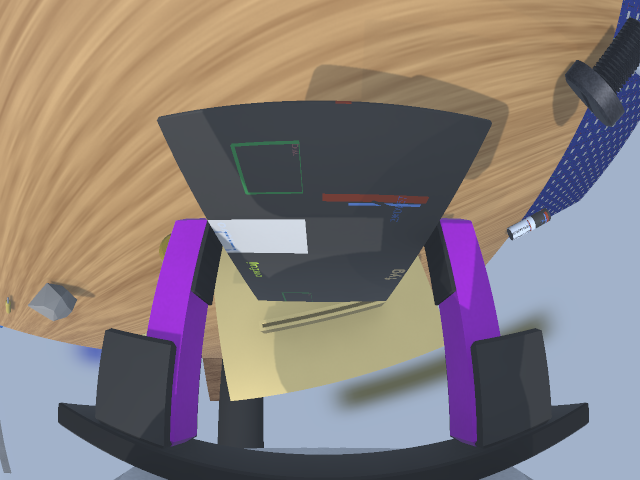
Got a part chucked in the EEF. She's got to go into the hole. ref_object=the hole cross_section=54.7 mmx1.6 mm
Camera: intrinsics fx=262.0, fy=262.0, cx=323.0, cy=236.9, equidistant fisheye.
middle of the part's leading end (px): (322, 301)
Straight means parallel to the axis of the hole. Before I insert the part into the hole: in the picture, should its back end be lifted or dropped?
Dropped
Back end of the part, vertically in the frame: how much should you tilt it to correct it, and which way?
4°, down
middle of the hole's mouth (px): (323, 312)
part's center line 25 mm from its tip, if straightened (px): (324, 281)
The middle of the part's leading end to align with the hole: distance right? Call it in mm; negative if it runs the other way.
+1
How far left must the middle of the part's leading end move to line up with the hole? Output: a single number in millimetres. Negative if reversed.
-1
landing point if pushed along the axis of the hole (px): (321, 305)
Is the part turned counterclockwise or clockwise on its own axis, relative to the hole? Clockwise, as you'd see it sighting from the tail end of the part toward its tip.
clockwise
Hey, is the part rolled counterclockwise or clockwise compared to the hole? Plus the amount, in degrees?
14° clockwise
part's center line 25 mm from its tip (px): (322, 277)
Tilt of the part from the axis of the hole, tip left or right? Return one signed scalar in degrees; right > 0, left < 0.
+1
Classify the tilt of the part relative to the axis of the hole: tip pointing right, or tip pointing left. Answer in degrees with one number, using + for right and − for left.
+1
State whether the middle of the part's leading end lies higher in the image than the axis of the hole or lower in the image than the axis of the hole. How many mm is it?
3 mm higher
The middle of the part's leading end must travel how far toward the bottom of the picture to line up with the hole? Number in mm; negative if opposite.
+3
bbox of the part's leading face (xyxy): [261, 298, 383, 301]
